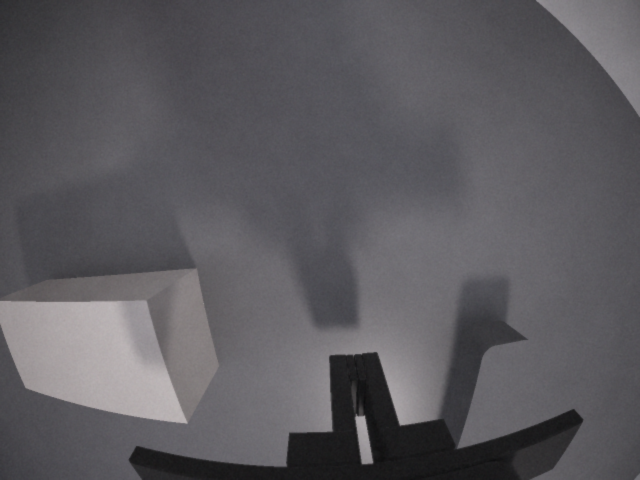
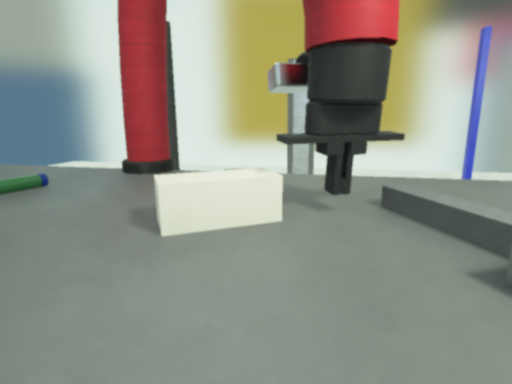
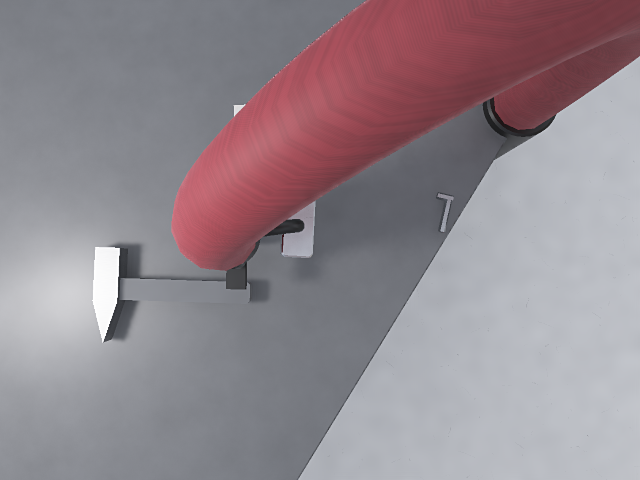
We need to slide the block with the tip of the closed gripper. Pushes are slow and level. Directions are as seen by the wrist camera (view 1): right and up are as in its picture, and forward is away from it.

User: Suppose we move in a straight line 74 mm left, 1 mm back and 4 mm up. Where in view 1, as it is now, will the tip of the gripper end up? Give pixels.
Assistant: (163, 354)

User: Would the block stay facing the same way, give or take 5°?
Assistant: Yes.
